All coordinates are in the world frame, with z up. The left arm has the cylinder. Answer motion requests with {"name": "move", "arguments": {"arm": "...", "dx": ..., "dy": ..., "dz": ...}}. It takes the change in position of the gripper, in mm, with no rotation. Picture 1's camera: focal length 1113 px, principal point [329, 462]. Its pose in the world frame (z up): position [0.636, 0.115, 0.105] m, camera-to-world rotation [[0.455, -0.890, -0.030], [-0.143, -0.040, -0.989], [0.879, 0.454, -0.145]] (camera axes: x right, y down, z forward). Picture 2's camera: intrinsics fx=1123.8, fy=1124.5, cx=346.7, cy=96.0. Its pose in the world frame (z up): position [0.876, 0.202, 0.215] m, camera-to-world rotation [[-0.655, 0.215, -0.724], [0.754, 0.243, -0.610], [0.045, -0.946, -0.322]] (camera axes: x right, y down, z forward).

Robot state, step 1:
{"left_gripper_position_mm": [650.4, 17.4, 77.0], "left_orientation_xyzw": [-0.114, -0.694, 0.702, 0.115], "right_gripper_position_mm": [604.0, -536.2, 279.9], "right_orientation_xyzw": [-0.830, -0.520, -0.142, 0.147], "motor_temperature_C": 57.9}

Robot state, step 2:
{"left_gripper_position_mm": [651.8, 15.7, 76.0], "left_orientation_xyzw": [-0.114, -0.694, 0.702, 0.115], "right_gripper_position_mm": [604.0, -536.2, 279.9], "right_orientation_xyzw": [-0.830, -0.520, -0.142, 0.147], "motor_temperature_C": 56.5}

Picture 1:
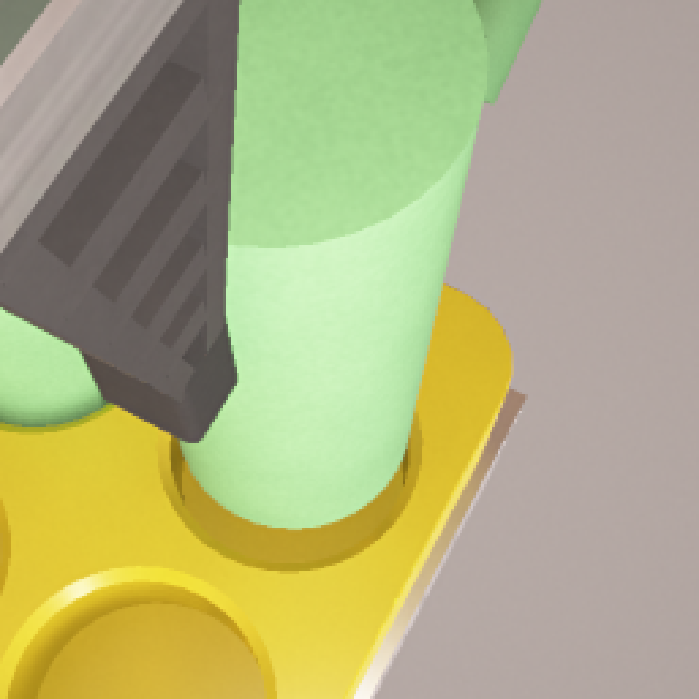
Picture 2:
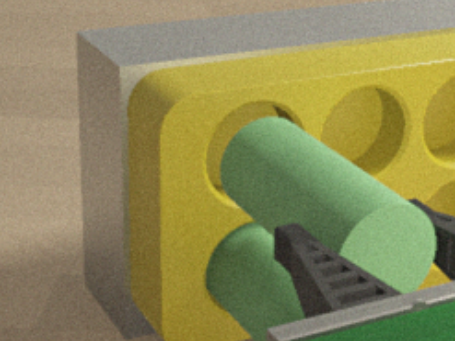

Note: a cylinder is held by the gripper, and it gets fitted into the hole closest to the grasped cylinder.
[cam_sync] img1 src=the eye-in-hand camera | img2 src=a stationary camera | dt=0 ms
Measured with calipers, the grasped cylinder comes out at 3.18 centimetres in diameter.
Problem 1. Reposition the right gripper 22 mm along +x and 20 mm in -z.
{"name": "move", "arguments": {"arm": "right", "dx": 22.0, "dy": 0.0, "dz": -20.0}}
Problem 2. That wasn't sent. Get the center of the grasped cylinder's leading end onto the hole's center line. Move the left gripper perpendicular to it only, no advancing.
{"name": "move", "arguments": {"arm": "left", "dx": -1.0, "dy": 0.3, "dz": -0.3}}
